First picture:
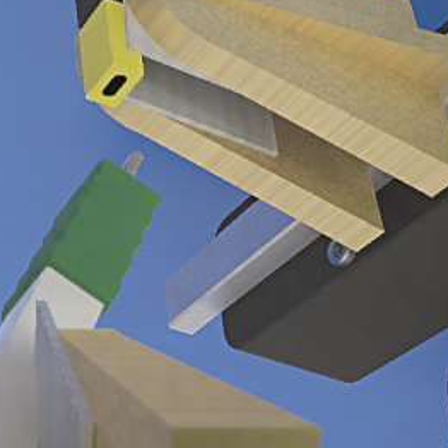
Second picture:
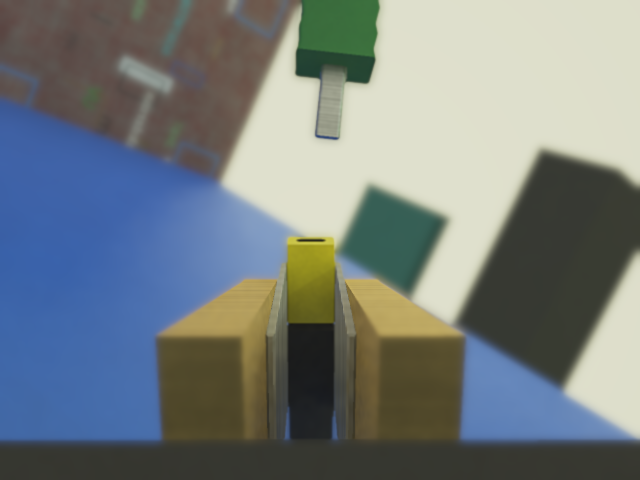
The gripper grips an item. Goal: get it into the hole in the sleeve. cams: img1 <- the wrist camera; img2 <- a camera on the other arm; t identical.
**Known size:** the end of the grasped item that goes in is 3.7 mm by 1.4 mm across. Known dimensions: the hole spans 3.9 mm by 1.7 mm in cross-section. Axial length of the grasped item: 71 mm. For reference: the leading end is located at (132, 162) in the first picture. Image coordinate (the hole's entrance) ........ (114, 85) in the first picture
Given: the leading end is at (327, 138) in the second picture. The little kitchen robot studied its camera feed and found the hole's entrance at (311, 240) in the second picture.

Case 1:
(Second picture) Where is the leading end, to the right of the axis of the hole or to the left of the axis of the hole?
Right

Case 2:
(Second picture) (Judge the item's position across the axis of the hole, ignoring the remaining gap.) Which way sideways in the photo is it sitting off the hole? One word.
right

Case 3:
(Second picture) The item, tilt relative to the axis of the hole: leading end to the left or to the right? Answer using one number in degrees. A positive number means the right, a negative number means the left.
-5

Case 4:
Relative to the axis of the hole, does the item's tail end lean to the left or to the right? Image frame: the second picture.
Right

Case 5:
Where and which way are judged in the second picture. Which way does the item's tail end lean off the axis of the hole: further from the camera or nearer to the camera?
Further

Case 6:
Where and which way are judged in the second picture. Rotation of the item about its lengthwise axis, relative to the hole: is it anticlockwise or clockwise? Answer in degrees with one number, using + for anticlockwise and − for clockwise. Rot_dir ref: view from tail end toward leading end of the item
1

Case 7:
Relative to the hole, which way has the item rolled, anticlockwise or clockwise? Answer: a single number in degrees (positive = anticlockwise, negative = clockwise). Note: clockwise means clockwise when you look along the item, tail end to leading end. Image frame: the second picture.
1
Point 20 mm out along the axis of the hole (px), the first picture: (131, 214)
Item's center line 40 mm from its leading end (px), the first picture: (11, 392)
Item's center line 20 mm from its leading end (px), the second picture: (339, 8)
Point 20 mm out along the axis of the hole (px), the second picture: (310, 93)
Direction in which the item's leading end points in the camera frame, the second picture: [-0.10, 0.97, -0.22]
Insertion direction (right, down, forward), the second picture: [0.00, 0.96, 0.27]
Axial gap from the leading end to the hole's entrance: 14.2 mm
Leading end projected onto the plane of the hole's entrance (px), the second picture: (326, 239)
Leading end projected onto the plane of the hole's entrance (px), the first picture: (119, 73)
